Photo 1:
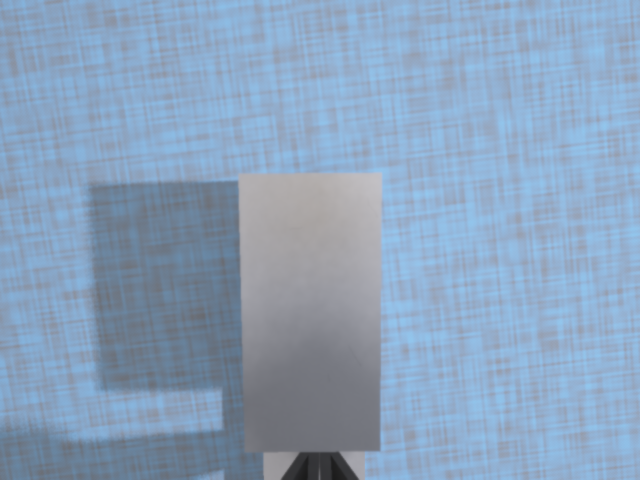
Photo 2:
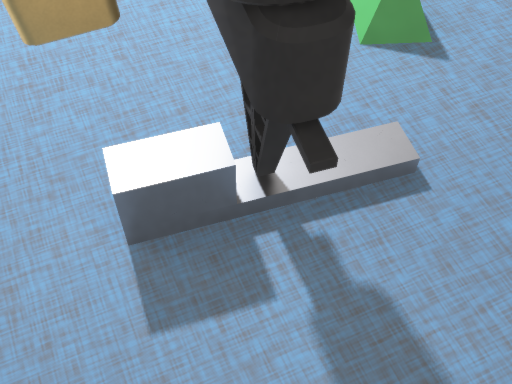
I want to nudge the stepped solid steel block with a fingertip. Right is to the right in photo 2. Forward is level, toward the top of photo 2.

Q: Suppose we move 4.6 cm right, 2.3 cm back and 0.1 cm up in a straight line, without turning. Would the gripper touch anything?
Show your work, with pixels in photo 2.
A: Path of the gripper's tip: (263, 168) to (357, 204)
Height above the table: 1.5 cm to 1.6 cm
Nothing is in the way.
Answer: No
